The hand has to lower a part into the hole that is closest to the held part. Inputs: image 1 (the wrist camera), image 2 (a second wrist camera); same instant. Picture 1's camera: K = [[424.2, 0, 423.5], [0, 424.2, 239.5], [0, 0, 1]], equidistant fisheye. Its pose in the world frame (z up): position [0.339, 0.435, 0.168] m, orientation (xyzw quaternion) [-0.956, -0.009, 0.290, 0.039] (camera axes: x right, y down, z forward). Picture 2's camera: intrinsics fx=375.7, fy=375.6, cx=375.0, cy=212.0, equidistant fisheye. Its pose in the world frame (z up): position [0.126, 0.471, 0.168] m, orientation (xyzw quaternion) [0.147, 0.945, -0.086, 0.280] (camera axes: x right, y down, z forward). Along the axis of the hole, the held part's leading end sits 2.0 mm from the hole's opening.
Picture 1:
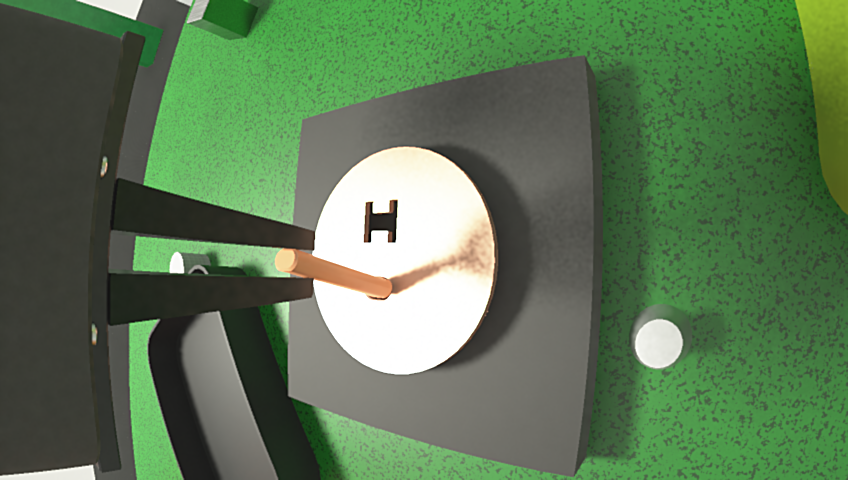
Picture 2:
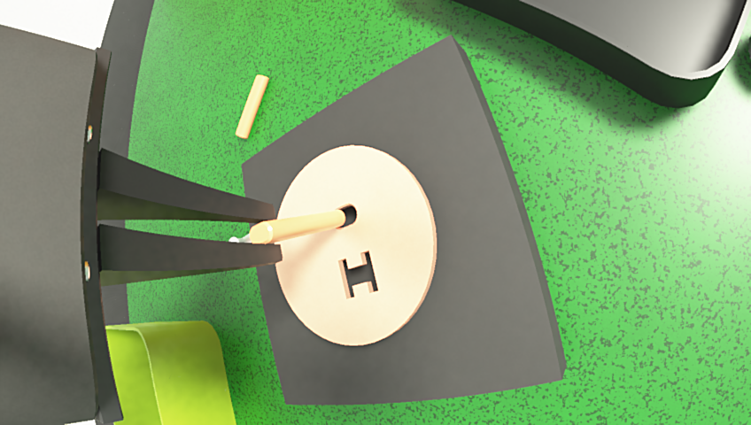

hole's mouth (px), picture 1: (377, 288)
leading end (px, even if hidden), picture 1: (381, 288)
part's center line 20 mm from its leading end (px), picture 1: (347, 278)
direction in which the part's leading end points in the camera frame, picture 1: [0.57, 0.28, 0.78]
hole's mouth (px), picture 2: (344, 216)
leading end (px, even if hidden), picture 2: (335, 219)
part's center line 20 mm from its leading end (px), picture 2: (308, 224)
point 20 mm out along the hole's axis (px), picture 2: (314, 213)
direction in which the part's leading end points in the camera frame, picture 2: [0.47, -0.10, 0.88]
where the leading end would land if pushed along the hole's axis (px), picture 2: (337, 219)
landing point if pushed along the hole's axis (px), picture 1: (384, 288)
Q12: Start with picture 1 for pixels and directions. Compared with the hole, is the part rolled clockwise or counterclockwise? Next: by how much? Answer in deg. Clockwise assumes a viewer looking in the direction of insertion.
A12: 0 deg
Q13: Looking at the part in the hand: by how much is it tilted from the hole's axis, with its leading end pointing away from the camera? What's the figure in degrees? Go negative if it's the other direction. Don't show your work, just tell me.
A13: -1
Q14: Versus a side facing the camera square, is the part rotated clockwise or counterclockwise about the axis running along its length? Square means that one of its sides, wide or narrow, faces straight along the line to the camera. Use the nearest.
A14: counterclockwise
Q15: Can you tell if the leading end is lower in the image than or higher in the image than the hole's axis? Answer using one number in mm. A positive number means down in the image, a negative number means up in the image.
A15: 0.1
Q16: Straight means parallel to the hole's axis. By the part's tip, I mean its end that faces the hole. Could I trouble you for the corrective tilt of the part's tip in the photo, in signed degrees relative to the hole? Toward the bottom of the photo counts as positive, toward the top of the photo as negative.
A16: -12°
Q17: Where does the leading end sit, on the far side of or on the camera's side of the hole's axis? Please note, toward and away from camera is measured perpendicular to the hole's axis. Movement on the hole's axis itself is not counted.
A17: camera's side
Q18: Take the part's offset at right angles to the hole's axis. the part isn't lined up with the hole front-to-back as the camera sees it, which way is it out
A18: forward, toward the camera
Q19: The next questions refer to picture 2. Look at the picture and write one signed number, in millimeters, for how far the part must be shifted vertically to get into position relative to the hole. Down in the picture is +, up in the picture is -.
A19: -1.8 mm
